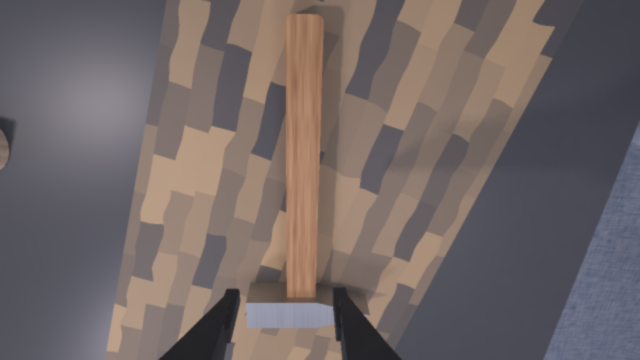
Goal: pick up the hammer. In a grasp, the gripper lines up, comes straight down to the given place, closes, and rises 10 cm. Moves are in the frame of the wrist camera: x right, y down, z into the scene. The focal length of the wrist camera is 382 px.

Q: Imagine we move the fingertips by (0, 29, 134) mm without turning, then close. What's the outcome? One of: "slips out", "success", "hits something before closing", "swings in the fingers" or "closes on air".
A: success
